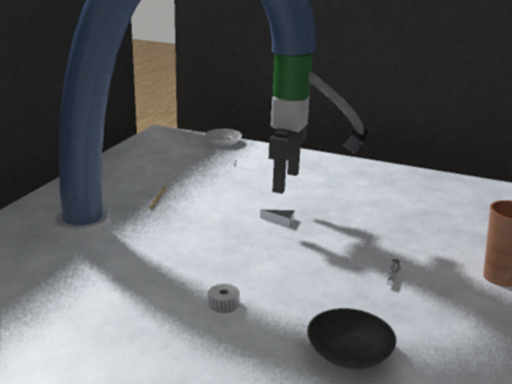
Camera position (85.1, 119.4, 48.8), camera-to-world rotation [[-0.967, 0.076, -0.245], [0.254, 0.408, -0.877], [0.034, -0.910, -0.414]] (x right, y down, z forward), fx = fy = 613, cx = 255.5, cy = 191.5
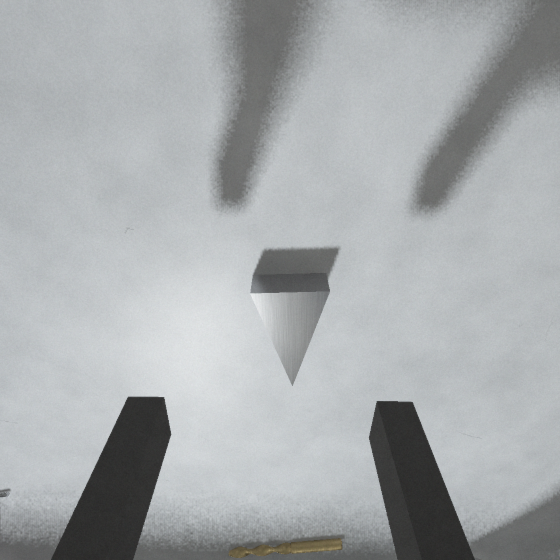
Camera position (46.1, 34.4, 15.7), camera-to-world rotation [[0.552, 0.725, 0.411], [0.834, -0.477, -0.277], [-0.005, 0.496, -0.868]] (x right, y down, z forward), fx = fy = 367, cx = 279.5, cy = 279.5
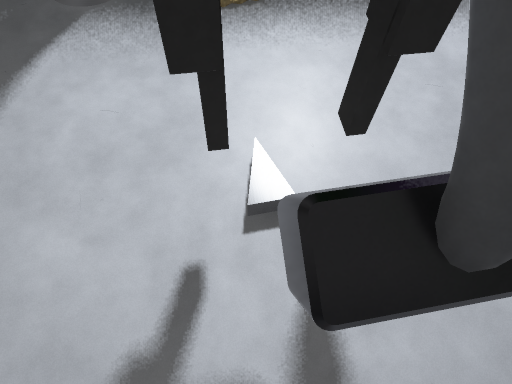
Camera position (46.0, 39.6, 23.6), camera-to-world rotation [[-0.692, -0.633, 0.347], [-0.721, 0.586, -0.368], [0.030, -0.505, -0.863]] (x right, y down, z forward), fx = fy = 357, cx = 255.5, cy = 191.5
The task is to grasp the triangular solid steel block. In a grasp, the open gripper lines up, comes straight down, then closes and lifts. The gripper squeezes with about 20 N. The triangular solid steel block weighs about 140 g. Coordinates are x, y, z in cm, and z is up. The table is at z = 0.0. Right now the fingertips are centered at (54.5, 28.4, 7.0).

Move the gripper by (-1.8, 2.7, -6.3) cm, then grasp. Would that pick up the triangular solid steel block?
No

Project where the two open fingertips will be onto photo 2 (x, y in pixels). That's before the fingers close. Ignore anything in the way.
(223, 253) and (378, 257)

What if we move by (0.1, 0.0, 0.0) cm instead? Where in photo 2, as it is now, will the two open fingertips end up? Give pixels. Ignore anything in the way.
(171, 414) and (373, 418)

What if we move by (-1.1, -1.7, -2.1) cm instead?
(131, 370) and (308, 374)

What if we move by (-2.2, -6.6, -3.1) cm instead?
(43, 384) and (201, 387)
